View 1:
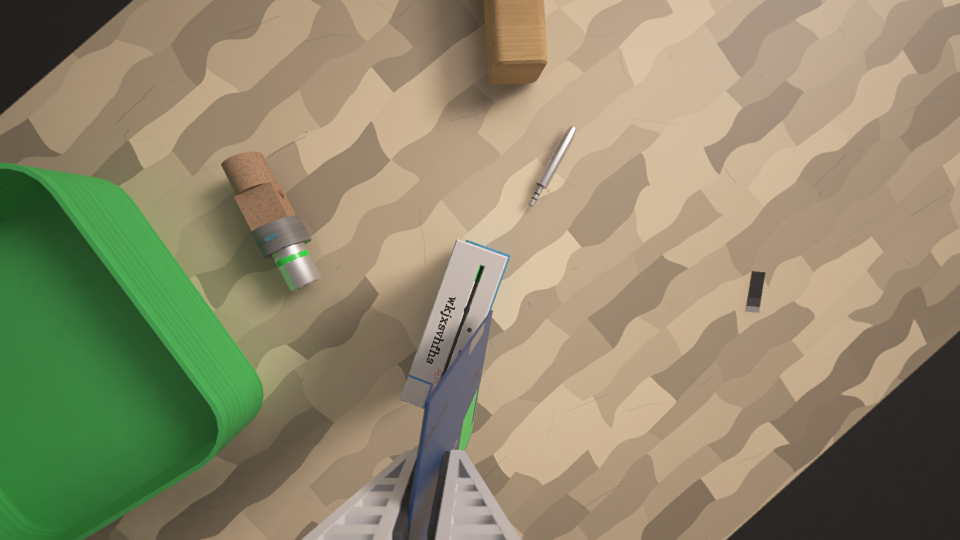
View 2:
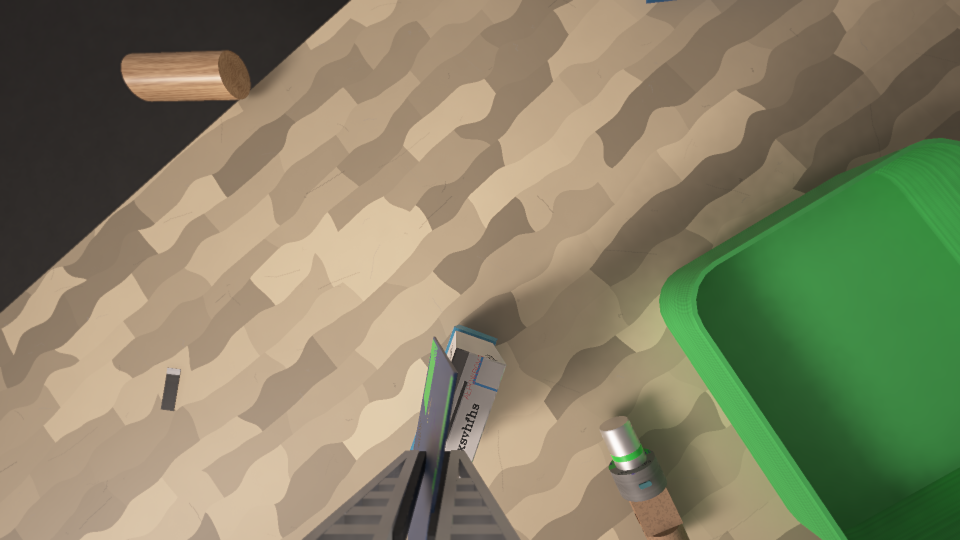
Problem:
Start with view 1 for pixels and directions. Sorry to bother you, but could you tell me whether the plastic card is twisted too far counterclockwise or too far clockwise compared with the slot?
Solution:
Counterclockwise
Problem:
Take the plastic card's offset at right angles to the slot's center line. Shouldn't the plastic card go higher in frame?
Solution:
Yes
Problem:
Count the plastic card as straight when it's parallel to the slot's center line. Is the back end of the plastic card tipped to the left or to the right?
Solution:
left
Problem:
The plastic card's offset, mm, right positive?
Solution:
8.9 mm
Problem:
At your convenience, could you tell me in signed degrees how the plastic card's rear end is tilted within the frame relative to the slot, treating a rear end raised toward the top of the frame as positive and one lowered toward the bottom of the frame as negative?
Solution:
-3°
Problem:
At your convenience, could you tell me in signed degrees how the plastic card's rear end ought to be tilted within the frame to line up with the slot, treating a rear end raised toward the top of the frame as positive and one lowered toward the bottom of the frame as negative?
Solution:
+3°
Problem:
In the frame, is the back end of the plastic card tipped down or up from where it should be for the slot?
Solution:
down
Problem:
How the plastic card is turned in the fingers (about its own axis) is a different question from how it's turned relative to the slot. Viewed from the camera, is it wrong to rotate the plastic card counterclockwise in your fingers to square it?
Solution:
No
